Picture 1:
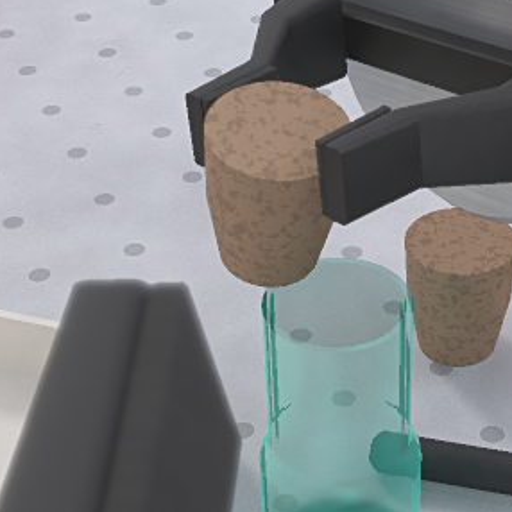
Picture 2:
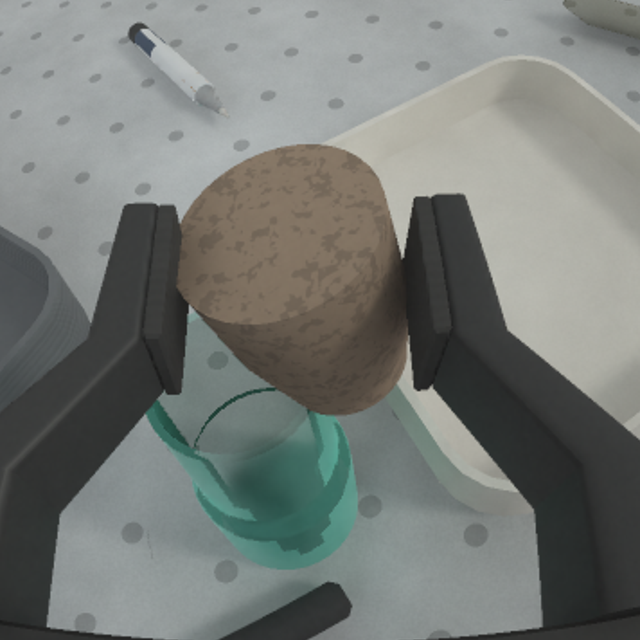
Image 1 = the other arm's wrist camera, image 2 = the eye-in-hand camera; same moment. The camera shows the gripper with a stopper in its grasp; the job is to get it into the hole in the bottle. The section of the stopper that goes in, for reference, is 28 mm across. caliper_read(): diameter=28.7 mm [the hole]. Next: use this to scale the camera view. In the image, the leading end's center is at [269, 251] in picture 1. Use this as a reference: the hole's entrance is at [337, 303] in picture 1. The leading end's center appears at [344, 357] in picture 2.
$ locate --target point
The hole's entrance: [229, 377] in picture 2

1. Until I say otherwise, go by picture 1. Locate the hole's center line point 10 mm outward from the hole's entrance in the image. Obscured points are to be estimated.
[336, 265]
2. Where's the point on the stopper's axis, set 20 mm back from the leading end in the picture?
[274, 183]
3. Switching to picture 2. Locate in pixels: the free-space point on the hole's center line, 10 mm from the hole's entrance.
[216, 349]
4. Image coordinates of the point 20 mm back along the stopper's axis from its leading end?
[308, 290]
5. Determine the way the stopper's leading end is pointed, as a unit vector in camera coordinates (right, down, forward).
[0.42, 0.65, 0.64]
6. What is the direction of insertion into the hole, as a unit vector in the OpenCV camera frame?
[0.26, 0.65, 0.72]
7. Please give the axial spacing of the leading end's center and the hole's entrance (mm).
3.3
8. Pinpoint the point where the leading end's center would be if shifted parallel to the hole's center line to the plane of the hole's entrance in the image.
[346, 366]
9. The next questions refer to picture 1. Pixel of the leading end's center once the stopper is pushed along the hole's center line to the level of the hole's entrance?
[269, 263]
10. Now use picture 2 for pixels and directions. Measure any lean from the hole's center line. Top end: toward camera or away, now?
away
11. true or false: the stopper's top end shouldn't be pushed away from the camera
true
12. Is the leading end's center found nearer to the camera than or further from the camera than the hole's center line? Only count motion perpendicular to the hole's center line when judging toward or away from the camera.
nearer
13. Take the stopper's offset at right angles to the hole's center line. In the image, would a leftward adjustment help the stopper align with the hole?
Yes
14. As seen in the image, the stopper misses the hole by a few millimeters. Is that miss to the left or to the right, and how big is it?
To the right, 19.6 mm
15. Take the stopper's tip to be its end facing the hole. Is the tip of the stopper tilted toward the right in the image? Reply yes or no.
yes
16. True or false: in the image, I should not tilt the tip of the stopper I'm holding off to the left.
False
